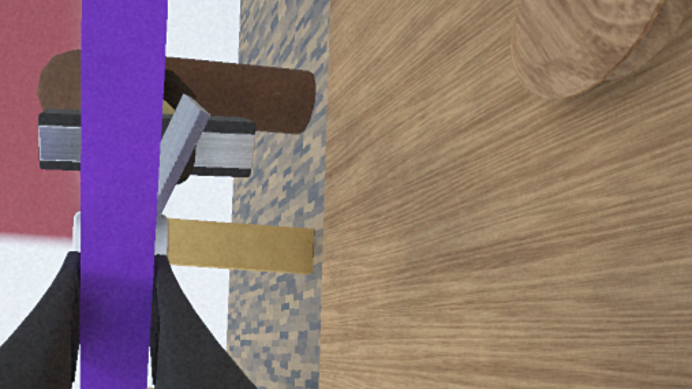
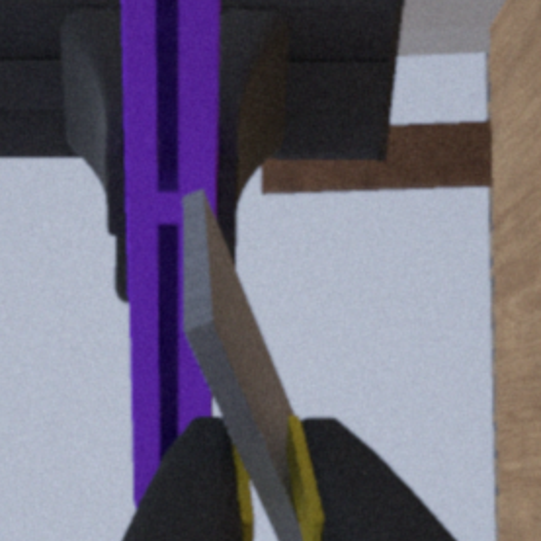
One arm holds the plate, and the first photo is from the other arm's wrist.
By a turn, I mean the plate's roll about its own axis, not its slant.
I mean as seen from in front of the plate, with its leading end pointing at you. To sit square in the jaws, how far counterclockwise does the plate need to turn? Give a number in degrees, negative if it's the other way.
23
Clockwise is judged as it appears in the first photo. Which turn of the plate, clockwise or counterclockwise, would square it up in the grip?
counterclockwise
